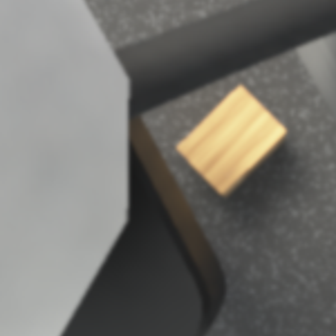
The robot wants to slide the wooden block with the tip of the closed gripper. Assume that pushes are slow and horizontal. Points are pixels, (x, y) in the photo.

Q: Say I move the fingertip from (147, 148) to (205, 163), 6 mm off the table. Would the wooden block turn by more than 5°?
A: Yes
